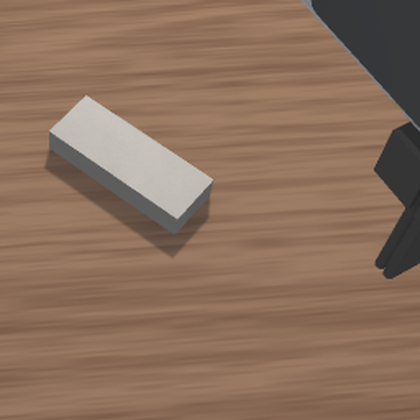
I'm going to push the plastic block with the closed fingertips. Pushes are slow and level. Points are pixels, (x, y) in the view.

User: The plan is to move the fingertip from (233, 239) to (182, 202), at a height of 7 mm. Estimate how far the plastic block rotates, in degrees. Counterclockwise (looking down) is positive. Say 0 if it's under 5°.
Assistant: 0
